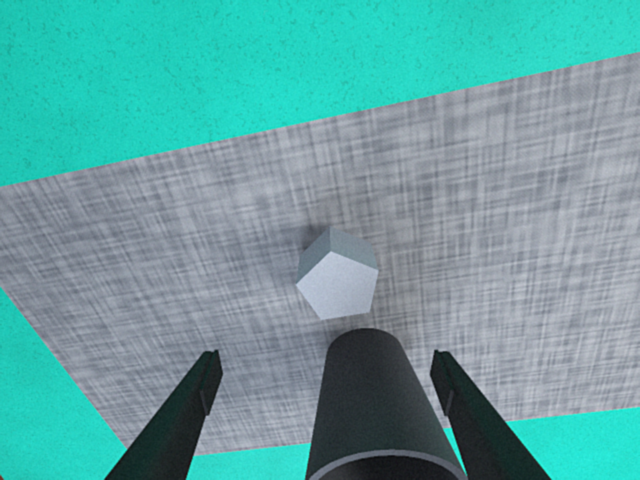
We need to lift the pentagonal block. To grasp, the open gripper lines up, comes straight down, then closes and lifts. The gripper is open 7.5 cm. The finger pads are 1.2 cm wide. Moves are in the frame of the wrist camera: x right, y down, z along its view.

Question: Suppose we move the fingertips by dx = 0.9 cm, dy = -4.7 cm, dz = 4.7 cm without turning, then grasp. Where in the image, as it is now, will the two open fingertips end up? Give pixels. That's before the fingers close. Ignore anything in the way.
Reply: [267, 233] and [415, 232]

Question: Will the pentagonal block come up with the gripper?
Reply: No.
